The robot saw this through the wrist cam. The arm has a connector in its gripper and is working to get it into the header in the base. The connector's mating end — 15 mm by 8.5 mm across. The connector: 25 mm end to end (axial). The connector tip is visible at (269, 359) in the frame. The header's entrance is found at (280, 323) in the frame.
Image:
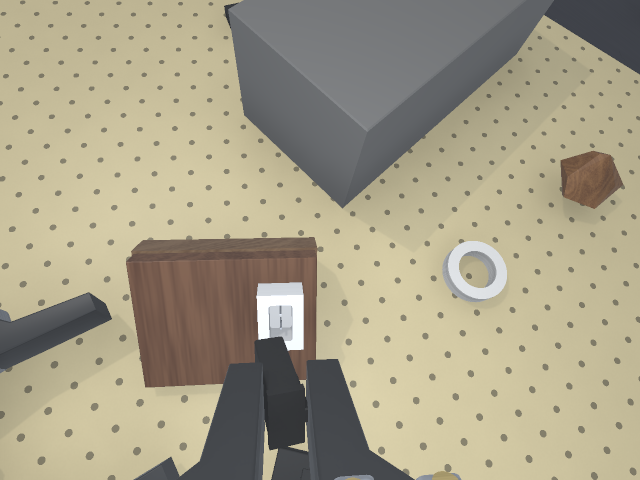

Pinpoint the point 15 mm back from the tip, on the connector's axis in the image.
(279, 393)
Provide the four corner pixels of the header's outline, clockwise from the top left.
(268, 306), (292, 305), (292, 340), (269, 341)
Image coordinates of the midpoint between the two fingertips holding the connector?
(285, 395)
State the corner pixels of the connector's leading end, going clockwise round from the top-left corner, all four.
(253, 339), (282, 335), (283, 377), (255, 382)
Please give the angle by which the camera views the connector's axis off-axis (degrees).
37
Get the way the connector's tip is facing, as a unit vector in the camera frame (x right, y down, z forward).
[-0.28, -0.33, 0.90]
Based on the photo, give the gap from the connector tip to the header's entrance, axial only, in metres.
0.0314
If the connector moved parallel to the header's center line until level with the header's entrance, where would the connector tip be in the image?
(271, 308)
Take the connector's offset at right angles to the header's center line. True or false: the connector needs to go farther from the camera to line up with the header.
True
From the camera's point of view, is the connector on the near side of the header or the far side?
The near side.
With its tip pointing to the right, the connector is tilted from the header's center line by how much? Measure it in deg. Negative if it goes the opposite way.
-11
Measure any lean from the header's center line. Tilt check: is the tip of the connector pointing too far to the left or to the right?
left
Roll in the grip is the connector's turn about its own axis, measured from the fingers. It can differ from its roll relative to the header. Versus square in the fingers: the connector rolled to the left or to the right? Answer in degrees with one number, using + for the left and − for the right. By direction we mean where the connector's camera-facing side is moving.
0
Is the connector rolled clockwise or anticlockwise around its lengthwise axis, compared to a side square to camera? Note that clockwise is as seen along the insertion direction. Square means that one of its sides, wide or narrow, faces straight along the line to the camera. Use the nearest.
Clockwise
